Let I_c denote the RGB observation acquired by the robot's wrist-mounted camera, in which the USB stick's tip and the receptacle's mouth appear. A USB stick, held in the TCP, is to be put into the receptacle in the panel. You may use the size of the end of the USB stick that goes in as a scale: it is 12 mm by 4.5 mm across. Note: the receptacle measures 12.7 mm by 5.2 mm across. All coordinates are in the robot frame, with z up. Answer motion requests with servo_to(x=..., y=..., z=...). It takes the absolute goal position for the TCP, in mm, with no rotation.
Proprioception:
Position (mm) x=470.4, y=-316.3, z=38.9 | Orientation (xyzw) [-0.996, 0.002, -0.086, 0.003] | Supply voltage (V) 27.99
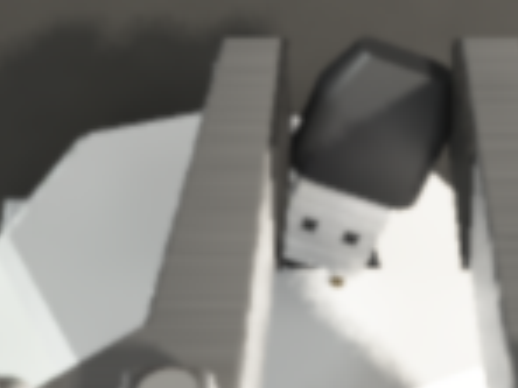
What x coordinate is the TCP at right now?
470.4
